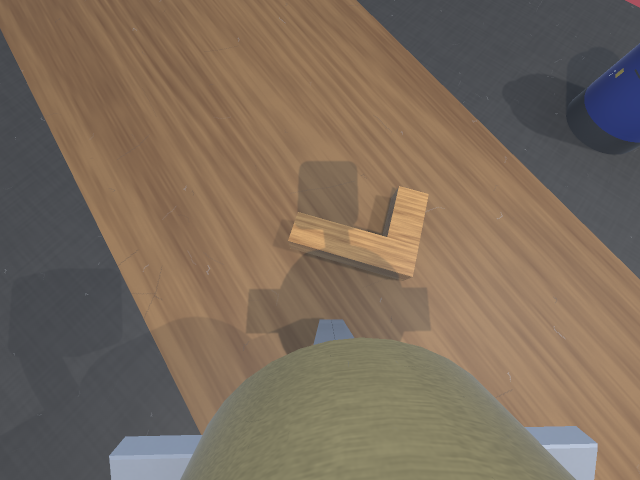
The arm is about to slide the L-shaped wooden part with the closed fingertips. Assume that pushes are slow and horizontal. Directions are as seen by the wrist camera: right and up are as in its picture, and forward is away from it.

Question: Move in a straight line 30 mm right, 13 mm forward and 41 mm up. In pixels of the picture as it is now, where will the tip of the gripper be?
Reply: (378, 253)

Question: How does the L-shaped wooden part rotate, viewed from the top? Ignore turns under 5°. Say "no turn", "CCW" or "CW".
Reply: CCW

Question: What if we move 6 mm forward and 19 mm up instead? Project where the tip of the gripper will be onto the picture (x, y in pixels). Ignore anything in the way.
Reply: (330, 290)

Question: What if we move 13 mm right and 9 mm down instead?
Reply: (353, 340)

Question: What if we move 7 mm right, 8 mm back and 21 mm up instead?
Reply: (344, 290)
